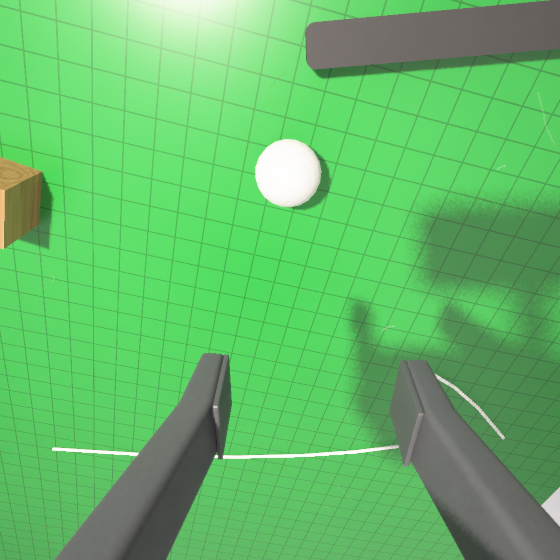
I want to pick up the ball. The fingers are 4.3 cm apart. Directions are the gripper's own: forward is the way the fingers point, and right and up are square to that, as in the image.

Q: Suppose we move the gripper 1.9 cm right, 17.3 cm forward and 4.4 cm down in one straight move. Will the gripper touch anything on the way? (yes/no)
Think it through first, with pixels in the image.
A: Path of the gripper's tip: (312, 382) to (326, 247)
Height above the table: 18.1 cm to 0.8 cm
Nothing is in the way.
Answer: no

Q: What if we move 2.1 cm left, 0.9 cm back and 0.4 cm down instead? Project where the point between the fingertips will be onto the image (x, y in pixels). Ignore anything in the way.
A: (229, 417)

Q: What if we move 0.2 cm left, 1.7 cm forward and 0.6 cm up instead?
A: (305, 325)

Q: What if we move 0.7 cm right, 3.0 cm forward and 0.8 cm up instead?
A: (332, 295)

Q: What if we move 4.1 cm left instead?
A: (158, 377)

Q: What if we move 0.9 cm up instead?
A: (314, 356)

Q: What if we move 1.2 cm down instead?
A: (309, 415)

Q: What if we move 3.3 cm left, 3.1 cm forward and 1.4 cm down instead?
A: (210, 344)

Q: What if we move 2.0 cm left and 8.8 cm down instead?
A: (243, 551)
